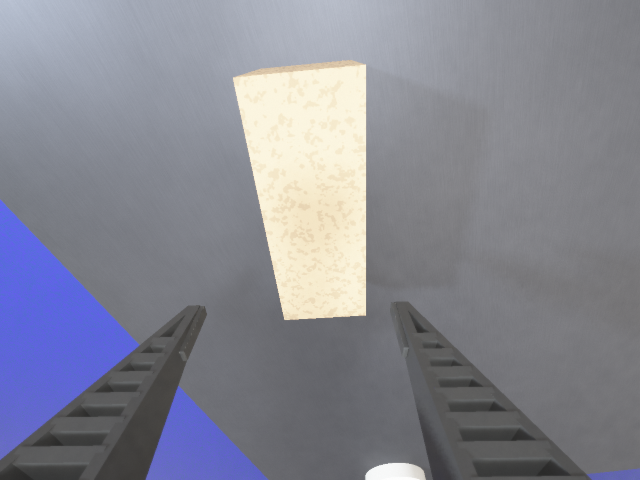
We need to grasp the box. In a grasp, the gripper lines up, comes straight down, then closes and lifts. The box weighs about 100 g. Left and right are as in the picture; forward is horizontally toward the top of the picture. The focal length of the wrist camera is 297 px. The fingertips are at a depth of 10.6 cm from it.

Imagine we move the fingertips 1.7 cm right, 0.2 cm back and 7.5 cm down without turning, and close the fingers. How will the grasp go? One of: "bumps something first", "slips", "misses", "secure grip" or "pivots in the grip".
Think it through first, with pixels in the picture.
Open fingertips: [278, 215] and [393, 213]
Their height above the table: 3.9 cm
Way in: a finger hits the box at [271, 240].
Answer: bumps something first

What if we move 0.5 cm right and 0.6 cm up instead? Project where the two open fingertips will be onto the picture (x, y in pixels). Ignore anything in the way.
[215, 322] and [408, 319]

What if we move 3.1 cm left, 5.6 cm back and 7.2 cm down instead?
[212, 290] and [311, 288]
